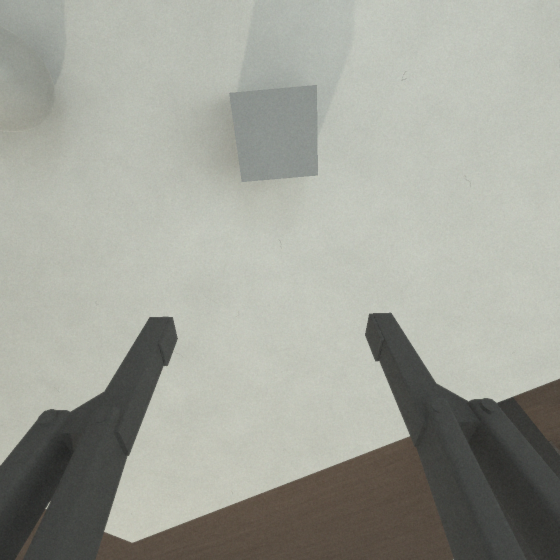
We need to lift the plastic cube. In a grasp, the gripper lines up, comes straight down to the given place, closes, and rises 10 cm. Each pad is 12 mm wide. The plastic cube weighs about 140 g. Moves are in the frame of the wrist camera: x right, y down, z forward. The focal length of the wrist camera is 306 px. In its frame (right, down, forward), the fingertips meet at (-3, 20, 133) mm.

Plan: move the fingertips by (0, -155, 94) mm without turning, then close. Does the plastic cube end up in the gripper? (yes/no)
yes

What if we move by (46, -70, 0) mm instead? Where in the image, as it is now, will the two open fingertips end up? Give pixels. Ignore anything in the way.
(281, 164) and (470, 163)

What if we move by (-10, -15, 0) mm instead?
(153, 292) and (345, 289)

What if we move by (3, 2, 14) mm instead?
(192, 328) and (364, 325)

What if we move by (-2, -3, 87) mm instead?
(214, 304) and (330, 302)

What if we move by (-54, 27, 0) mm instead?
(49, 390) and (242, 385)

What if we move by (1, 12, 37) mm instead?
(199, 339) and (349, 336)

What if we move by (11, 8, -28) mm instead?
(180, 364) and (421, 359)

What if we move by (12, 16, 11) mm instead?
(209, 359) and (385, 355)
